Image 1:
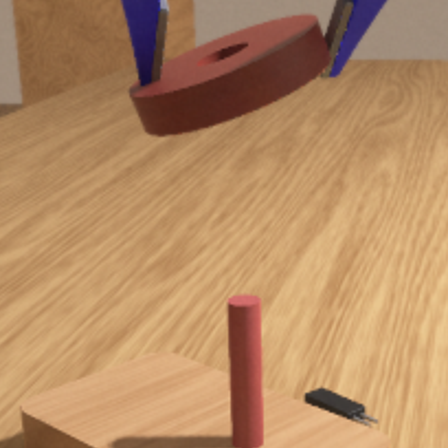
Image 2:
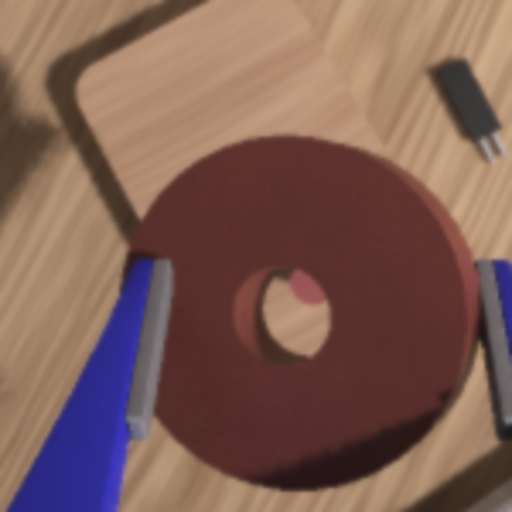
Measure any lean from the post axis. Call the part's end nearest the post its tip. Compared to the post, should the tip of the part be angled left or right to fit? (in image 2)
Left.

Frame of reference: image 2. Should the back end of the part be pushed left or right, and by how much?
Right, 20°

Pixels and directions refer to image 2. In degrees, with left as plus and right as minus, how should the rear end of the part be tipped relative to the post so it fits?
-20°
